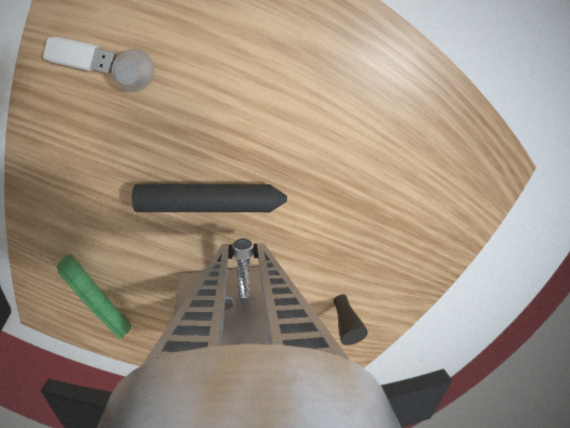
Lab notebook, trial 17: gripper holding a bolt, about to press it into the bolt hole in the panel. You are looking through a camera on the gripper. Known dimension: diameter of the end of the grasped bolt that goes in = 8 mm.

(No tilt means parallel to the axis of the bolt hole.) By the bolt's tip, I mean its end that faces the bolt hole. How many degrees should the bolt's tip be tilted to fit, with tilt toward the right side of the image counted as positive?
3.4°
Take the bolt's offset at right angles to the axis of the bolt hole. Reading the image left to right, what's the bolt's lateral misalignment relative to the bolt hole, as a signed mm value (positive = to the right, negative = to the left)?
+12.9 mm
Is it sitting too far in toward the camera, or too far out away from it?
Too far out away from it
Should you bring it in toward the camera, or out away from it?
In toward the camera
